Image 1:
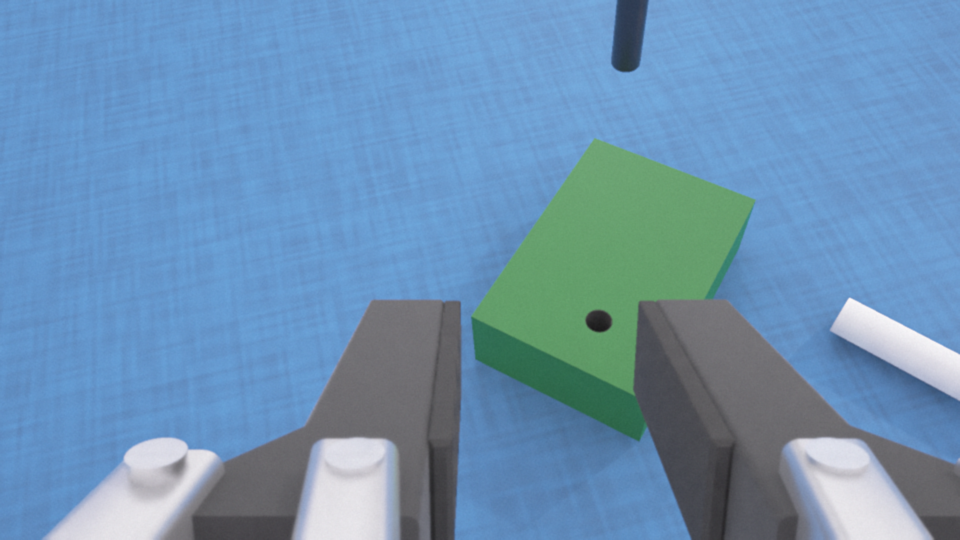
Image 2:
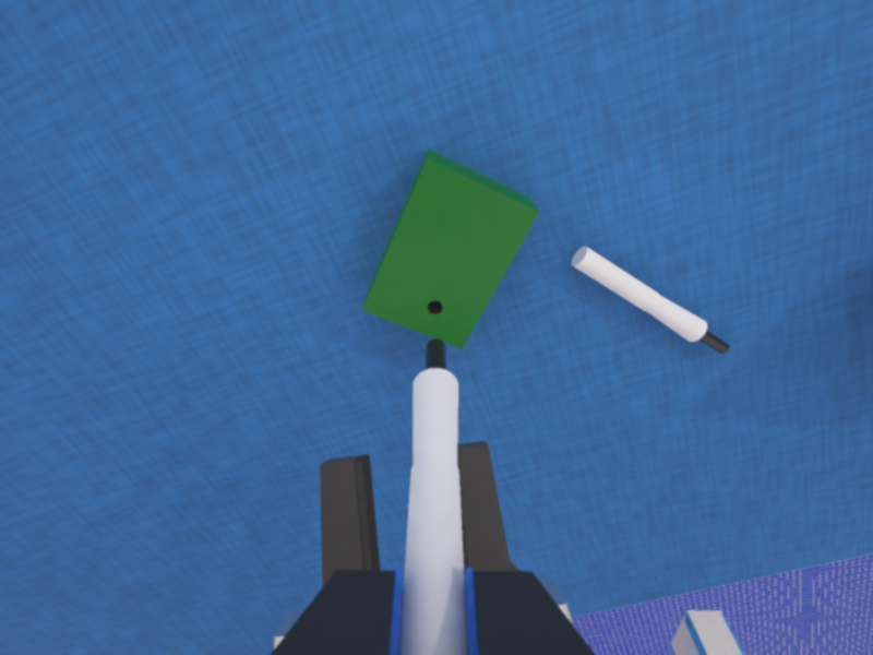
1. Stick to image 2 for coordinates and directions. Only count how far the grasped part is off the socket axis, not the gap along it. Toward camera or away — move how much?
14.6 mm away from the camera.
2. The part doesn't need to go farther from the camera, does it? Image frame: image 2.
Yes, it does.
